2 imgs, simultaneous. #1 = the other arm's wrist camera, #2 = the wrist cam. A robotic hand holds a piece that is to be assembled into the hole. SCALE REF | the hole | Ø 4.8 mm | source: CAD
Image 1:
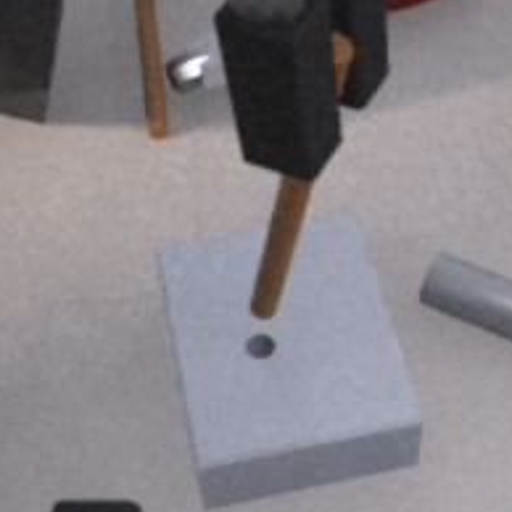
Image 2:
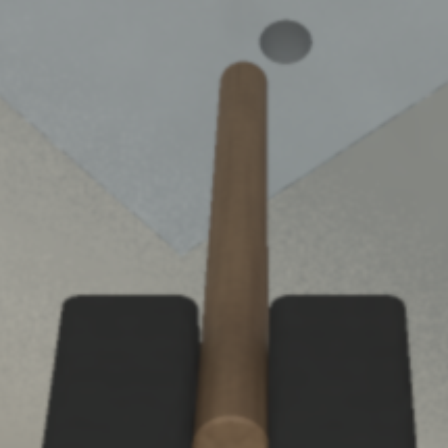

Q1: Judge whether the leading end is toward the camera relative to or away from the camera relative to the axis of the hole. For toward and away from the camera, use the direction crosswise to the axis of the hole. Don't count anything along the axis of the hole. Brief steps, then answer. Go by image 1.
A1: Image 1: leading end at [262, 308], hole at [260, 346]
Image 2: leading end at [243, 82], hole at [285, 42]
Let g be the gap along the axis, d the offset away from image 1's camera, and s the offset to the right in image 1
s ≈ 1.1 mm
In image 1 it looks 5.8 mm out along the axis: 0.57 g + 0.82 d = 5.8
In image 2 it looks -3.8 mm across the axis (right is positive): -0.83 d - 0.55 s = -3.8
Solving: g = 4.6 mm, d = 3.8 mm
Answer: away

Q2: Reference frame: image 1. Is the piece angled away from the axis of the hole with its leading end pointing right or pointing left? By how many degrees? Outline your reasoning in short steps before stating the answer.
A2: Leading end at [262, 308]
50 mm back along its center line: [320, 93]
If it were straight, that would be at [233, 50]
The difference has a component of 81.0 px right
At about 8.75 px/mm, that's 81.0 / 8.75 = 9.3 mm
Its rear end leans asin(9.3 / 50) = 11° that way, so its leading end points left
Answer: left, 11°

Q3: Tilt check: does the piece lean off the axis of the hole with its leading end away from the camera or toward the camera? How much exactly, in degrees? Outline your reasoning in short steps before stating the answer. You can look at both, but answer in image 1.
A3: Leading end at [262, 308]
50 mm back along its center line: [320, 93]
If it were straight, that would be at [233, 50]
The difference has a component of 40.6 px toward the camera
At about 6.06 px/mm, that's 40.6 / 6.06 = 6.7 mm
Its rear end leans asin(6.7 / 50) = 8° that way, so its leading end points away from the camera
Answer: away, 8°

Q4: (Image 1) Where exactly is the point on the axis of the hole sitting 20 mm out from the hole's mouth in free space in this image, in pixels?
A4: [250, 267]

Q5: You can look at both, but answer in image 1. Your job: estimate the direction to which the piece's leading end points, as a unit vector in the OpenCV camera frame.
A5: [-0.23, 0.41, 0.88]

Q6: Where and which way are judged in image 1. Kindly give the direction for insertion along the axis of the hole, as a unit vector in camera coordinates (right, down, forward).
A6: [-0.03, 0.52, 0.86]

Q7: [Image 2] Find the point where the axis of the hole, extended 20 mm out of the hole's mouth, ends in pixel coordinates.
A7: [286, 175]

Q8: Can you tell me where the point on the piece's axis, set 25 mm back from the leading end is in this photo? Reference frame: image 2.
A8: [239, 202]

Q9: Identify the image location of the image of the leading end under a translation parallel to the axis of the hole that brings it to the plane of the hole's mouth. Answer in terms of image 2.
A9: [244, 53]

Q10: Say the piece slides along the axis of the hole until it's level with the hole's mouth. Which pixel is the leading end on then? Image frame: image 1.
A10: [264, 326]
